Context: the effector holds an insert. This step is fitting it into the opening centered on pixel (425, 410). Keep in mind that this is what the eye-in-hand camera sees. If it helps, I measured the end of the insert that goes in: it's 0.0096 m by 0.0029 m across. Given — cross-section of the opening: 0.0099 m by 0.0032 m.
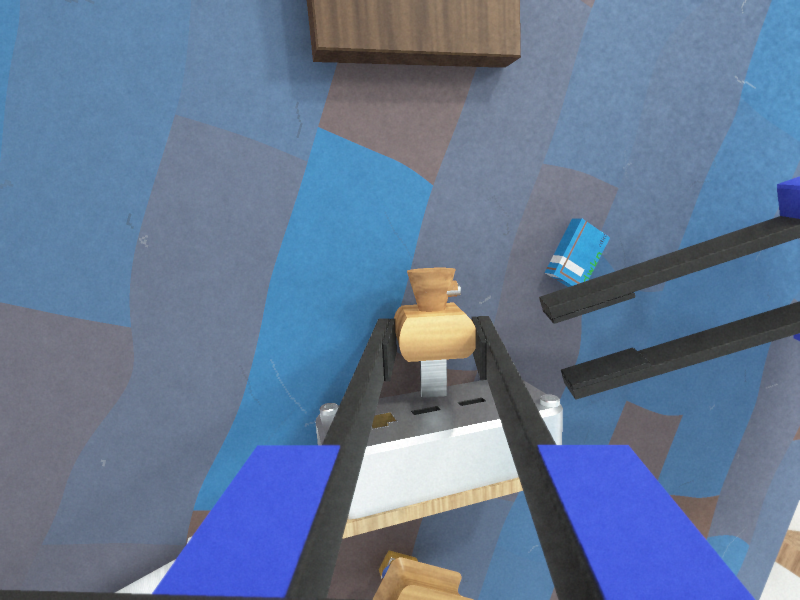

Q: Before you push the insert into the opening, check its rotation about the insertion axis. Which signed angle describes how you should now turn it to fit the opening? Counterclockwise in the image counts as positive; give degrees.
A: +12.3°
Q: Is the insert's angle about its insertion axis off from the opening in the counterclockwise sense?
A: No.
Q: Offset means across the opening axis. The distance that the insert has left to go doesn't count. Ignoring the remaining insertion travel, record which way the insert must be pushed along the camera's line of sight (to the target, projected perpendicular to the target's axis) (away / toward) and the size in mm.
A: Toward, 6.3 mm
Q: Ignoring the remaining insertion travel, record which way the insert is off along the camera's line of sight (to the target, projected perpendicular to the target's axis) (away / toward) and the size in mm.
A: Away, 6.3 mm
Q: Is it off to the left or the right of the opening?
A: right
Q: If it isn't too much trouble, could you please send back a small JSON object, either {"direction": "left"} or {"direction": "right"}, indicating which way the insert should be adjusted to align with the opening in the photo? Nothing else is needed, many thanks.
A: {"direction": "left"}
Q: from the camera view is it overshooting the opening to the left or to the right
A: to the right
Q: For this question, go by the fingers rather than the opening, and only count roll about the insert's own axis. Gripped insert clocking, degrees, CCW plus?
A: +9.1°
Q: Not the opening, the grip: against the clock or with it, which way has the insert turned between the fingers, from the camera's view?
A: against
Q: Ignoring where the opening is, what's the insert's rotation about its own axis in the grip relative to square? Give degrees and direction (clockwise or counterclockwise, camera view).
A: 9.1° counterclockwise
